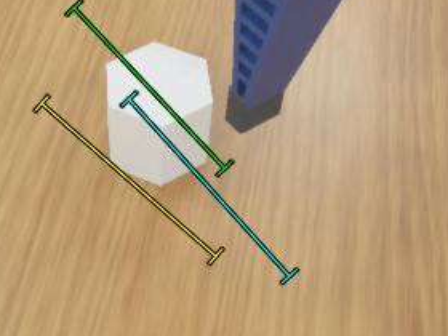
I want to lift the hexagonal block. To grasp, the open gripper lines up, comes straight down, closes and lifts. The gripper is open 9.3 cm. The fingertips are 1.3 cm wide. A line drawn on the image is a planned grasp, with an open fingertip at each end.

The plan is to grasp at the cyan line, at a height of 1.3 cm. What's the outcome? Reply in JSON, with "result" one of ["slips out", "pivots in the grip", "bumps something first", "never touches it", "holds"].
{"result": "bumps something first"}
